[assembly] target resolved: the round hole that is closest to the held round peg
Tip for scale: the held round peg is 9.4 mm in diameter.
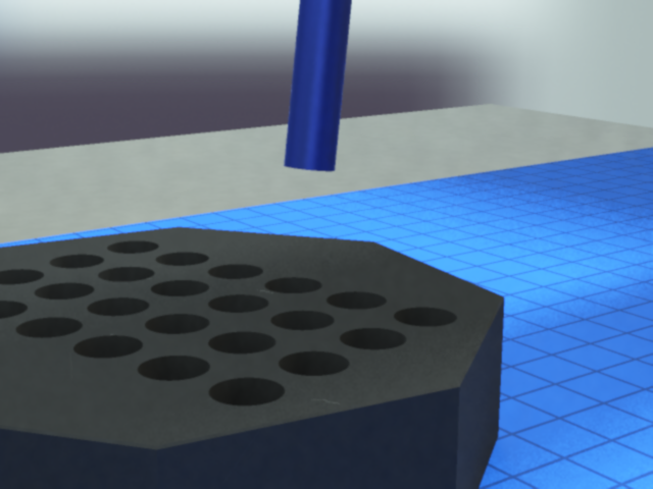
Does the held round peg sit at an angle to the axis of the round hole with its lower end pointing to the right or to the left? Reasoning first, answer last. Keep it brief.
Lower end at [309, 168]
20 mm back along its center line: [320, 58]
If it were straight, that would be at [309, 58]
The difference has a component of 10.9 px to the right
At about 5.53 px/mm, that's 10.9 / 5.53 = 2.0 mm
Its upper end leans asin(2.0 / 20) = 6° that way, so its lower end points to the left
Answer: left

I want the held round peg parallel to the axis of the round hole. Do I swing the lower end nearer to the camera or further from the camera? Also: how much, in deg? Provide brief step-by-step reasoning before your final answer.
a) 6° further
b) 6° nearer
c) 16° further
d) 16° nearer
If it were straight, the held round peg would be seen about 80° from end-on
It's seen about 86° from end-on
Its upper end leans 86 - 80 = 6° further from the camera, so its lower end points nearer to the camera
Answer: a

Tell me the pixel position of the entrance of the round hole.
[293, 285]

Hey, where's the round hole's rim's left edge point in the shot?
[264, 285]

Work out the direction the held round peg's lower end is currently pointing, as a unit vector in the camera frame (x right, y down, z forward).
[-0.10, 0.98, 0.14]

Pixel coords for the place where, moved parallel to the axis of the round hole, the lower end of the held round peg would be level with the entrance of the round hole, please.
[309, 283]

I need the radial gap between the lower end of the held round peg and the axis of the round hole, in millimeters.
3.3 mm
